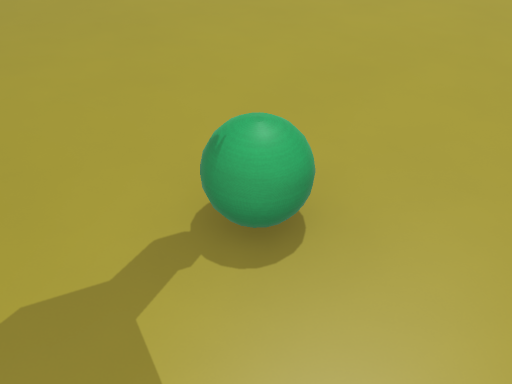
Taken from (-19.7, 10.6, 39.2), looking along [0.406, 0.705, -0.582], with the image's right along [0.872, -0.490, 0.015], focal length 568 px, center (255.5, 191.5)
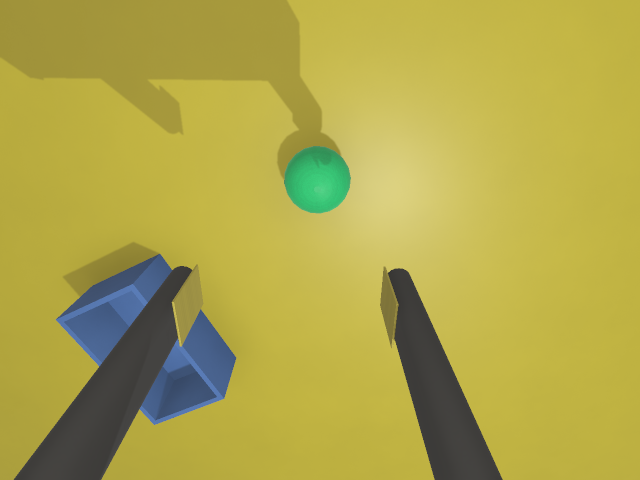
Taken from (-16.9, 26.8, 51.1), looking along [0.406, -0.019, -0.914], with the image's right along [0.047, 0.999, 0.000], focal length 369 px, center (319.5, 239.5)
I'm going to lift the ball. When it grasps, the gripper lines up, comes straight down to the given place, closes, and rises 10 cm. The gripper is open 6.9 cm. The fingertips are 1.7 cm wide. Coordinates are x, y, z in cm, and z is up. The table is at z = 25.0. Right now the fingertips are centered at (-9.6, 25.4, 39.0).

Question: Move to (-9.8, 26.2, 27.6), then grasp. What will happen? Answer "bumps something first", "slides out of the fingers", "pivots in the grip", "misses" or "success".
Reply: success

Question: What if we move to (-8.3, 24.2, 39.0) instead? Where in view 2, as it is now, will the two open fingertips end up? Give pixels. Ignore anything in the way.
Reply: (177, 314) and (351, 315)

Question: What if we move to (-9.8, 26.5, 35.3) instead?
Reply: (247, 239) and (394, 241)
